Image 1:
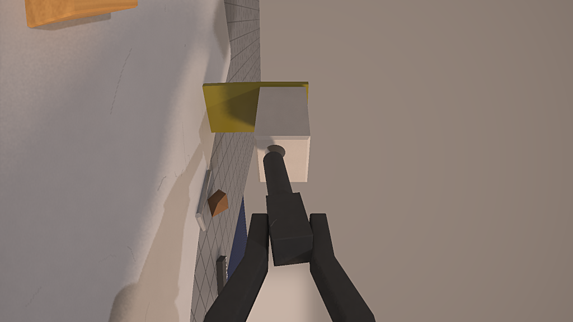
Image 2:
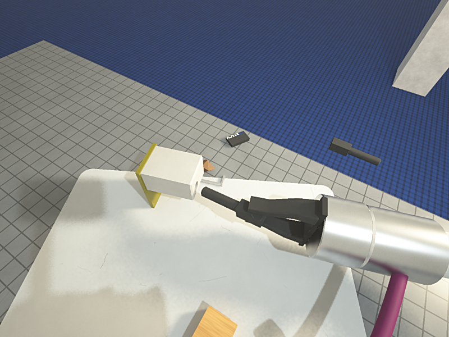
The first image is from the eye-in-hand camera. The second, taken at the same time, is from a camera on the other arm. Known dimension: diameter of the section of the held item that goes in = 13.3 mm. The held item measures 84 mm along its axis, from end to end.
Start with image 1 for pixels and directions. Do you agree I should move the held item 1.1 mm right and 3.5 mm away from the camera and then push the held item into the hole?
Not yet. Swing the held item's rear end 7° left and 17° away from the camera, pivoting on its tip. Then make that move, and guide it straight in.
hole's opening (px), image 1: (275, 152)
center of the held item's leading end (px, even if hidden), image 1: (272, 159)
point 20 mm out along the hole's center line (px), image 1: (274, 173)
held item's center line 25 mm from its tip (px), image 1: (277, 179)
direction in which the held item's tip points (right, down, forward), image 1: [-0.14, -0.47, 0.87]
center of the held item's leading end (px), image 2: (203, 190)
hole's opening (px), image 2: (196, 186)
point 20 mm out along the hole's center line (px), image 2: (211, 189)
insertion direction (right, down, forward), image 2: [-0.97, -0.21, 0.12]
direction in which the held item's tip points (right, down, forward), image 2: [-0.86, -0.33, 0.39]
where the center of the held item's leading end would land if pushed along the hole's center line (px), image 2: (195, 189)
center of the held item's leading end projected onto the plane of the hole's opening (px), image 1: (273, 148)
